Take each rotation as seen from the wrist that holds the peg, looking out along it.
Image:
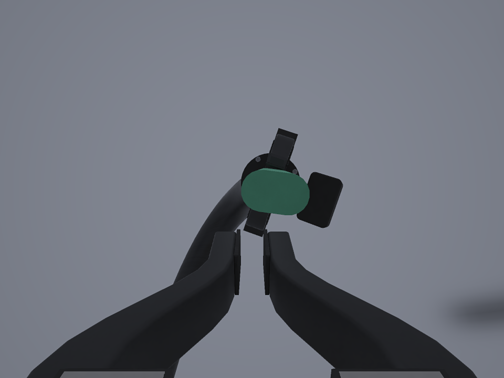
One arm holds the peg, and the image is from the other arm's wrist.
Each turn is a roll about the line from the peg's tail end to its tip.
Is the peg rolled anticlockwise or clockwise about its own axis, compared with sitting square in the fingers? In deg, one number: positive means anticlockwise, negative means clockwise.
-11
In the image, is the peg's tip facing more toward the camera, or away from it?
toward
